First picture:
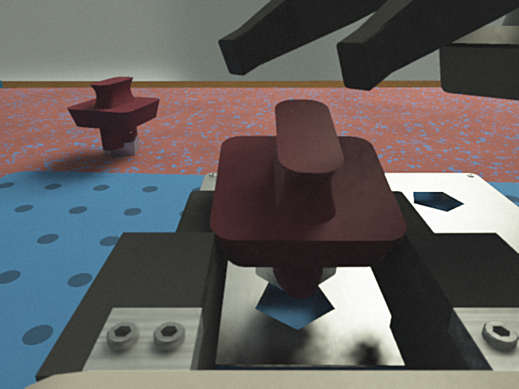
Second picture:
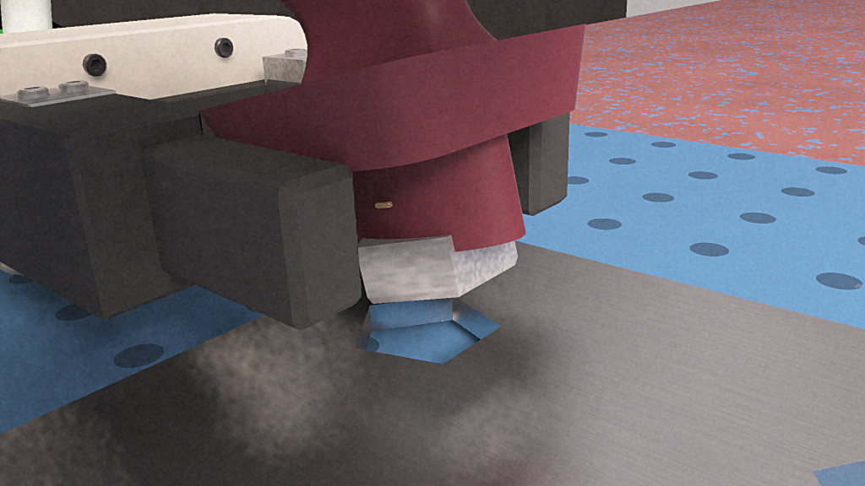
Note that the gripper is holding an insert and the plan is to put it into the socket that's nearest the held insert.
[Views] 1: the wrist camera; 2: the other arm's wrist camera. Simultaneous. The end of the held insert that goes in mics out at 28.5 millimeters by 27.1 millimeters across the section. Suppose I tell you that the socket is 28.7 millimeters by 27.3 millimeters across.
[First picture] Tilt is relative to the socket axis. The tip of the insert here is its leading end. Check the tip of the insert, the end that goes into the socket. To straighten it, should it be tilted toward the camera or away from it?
Toward the camera
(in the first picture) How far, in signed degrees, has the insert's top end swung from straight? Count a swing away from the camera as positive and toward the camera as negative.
-13°
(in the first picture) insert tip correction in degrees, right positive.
2
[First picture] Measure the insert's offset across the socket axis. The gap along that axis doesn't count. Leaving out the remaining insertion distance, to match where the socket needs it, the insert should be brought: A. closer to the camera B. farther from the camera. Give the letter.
A
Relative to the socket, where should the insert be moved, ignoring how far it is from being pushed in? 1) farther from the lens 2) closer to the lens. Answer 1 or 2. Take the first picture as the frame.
2
